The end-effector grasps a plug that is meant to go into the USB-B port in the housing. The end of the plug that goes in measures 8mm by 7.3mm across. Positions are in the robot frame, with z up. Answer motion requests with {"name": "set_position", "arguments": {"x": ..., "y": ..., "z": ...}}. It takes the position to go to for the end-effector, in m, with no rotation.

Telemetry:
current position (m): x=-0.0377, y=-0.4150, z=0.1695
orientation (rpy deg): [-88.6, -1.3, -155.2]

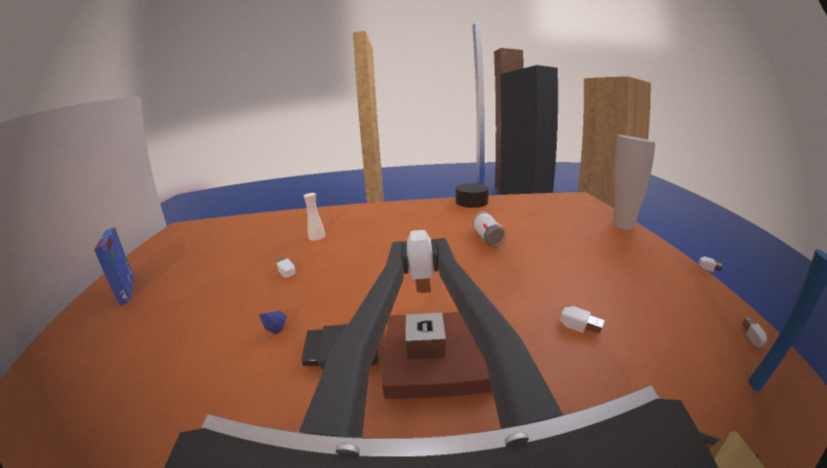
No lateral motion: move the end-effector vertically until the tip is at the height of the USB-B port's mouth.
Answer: {"name": "set_position", "arguments": {"x": -0.0377, "y": -0.4150, "z": 0.1435}}

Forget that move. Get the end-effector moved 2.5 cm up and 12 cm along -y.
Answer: {"name": "set_position", "arguments": {"x": -0.0377, "y": -0.5350, "z": 0.1945}}
